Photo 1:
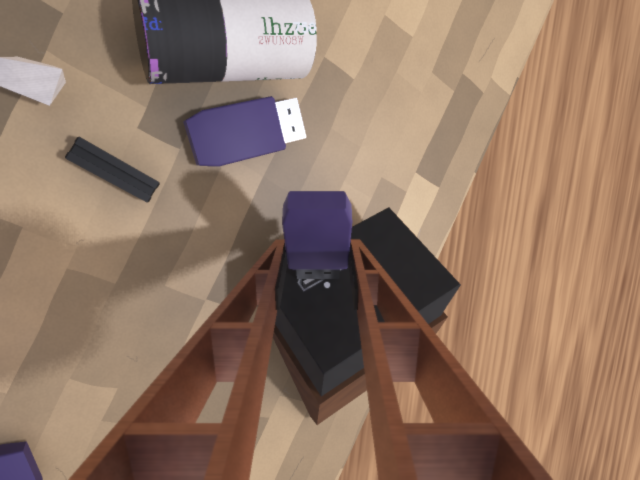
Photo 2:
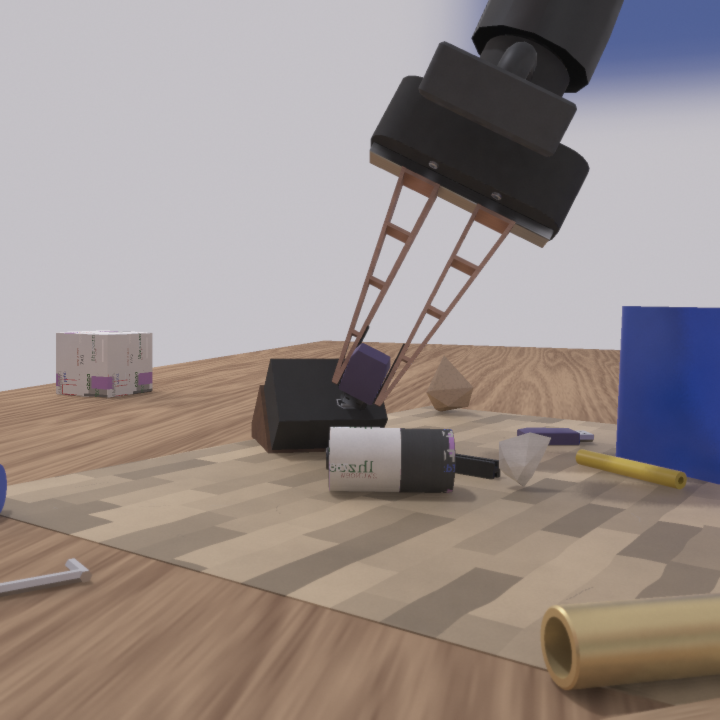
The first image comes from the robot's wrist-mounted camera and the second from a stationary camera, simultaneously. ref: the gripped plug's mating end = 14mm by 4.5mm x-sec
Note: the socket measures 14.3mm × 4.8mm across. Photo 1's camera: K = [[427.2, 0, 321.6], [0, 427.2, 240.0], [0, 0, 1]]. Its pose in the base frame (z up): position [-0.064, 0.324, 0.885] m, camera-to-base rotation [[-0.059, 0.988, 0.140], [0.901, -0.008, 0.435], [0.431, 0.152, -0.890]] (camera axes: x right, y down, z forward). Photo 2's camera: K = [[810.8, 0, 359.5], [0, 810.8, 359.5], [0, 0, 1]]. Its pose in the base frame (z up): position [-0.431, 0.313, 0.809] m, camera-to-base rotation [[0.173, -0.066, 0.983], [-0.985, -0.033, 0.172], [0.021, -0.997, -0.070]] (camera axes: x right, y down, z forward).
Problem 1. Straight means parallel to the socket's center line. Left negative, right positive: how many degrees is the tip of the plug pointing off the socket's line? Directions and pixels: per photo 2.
-2°
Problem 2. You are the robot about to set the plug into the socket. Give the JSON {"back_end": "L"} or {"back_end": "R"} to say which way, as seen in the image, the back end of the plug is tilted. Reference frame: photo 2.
{"back_end": "R"}
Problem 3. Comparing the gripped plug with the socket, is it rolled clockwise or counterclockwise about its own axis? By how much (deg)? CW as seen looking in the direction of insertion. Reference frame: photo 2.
33° clockwise
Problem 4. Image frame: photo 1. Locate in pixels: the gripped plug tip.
(318, 273)
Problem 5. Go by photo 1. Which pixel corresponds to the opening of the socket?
(318, 273)
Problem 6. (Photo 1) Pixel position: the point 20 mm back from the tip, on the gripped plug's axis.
(317, 241)
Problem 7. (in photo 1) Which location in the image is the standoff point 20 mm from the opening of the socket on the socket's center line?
(320, 241)
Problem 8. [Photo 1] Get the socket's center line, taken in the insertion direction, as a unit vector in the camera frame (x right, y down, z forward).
[-0.03, 0.55, 0.83]
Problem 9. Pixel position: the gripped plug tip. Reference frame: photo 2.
(352, 403)
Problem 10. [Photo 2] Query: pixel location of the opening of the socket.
(352, 403)
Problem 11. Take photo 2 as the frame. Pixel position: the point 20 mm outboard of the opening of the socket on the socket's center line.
(361, 379)
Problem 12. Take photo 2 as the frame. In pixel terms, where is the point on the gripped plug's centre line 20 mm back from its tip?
(363, 379)
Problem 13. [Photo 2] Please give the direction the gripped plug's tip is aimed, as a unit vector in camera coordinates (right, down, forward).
[-0.26, 0.62, 0.74]
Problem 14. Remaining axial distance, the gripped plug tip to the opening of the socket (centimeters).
0.04 cm
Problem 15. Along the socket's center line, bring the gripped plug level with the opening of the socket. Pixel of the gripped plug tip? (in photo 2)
(352, 403)
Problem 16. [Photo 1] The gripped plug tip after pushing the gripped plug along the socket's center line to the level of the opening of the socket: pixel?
(318, 273)
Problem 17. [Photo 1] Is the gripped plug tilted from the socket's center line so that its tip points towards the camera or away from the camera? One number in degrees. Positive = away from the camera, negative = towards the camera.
1
